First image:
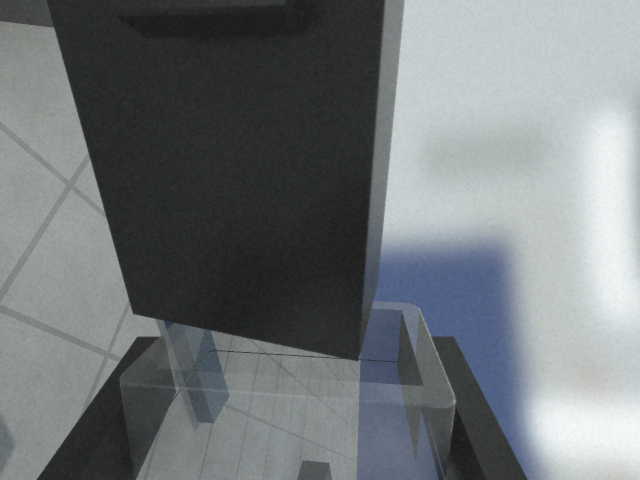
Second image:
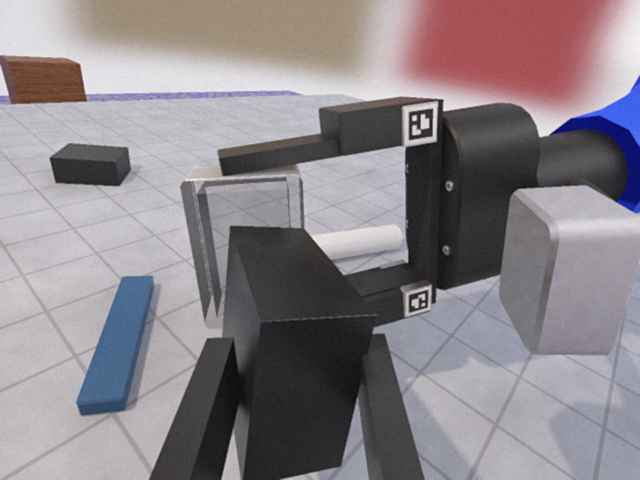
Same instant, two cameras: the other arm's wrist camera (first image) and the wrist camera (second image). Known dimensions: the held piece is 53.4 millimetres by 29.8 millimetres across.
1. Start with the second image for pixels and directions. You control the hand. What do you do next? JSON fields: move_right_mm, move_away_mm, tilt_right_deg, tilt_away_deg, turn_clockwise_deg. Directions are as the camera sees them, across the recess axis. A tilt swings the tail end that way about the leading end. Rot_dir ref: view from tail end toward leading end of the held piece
{"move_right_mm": -5.6, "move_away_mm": -6.9, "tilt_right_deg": -11, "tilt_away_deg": 2, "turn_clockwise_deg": -11}

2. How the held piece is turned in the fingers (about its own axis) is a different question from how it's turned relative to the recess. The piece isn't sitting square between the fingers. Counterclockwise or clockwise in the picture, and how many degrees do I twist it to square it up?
Counterclockwise, 10.3°

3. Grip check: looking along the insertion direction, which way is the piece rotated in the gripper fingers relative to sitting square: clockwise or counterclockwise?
Clockwise
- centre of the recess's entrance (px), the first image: (296, 334)
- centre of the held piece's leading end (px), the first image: (264, 297)
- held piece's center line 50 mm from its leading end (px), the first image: (248, 81)
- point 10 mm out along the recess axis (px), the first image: (296, 300)
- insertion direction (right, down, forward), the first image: [-0.01, 0.97, 0.26]
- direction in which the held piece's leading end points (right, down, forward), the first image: [-0.01, 0.90, 0.44]
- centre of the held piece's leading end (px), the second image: (261, 286)
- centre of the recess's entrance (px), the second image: (250, 258)
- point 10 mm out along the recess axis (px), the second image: (249, 268)
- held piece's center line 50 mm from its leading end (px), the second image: (292, 366)
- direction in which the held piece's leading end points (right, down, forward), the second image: [-0.32, -0.37, 0.87]
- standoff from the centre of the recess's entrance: 12.4 mm
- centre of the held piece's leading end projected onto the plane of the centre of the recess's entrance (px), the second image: (262, 272)
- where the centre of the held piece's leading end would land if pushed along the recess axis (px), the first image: (265, 341)
